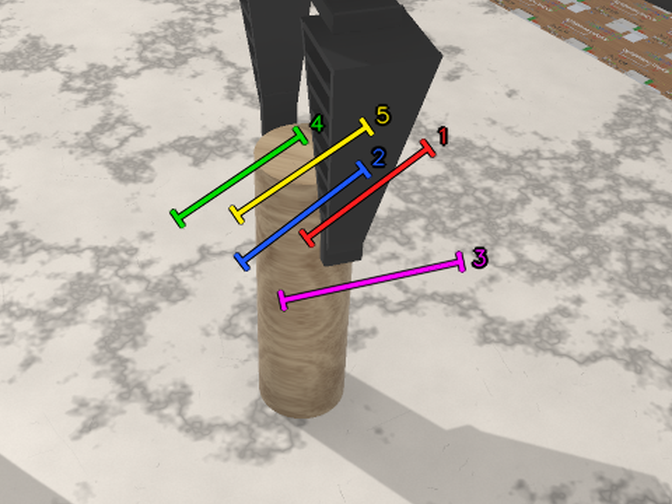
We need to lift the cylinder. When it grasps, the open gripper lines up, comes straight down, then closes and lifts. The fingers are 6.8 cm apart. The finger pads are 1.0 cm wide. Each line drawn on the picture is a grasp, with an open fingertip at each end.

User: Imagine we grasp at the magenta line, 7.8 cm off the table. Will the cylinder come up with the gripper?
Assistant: No
